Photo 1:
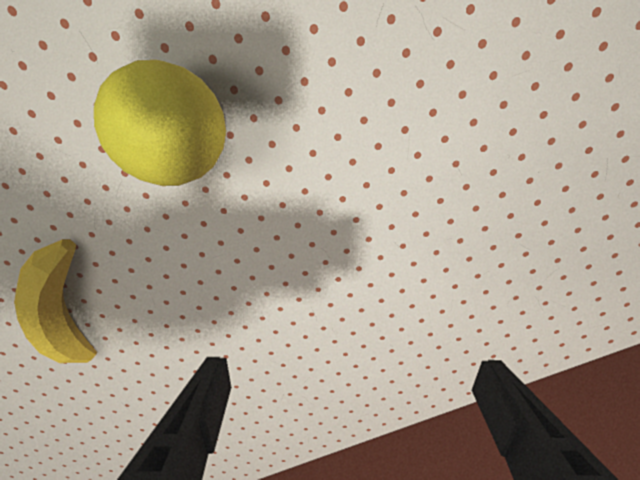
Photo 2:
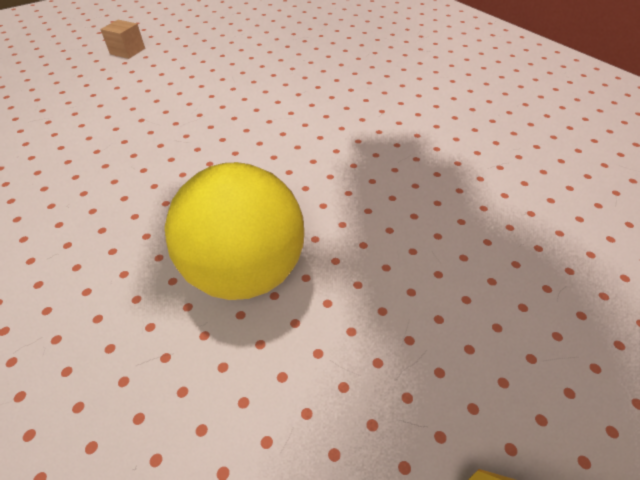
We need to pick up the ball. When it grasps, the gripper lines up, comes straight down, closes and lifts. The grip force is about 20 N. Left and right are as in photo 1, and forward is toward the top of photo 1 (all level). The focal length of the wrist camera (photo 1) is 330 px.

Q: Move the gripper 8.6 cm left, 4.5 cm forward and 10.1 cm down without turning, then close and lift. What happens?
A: It's held firmly, and lifts cleanly.

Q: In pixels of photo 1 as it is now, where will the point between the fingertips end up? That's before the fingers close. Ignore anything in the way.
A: [158, 131]

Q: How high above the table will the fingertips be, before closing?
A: 3.4 cm
